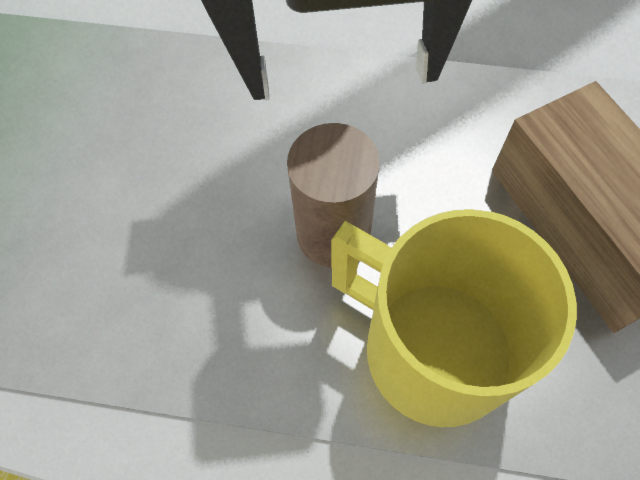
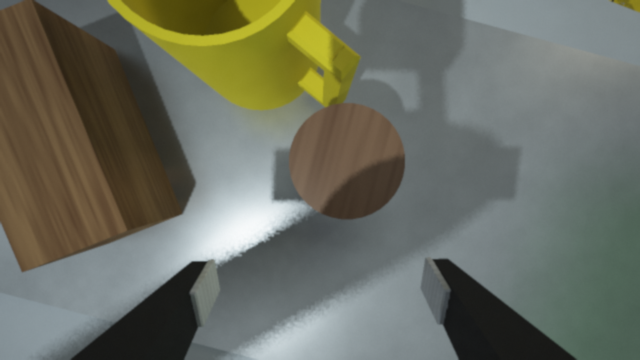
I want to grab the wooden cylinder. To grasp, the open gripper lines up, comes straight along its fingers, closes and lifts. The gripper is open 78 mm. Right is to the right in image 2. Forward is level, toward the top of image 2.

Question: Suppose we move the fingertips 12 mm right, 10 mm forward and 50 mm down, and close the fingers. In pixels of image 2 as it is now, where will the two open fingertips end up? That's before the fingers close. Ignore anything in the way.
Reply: [271, 225] and [409, 223]

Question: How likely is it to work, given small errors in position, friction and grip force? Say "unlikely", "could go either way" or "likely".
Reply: unlikely
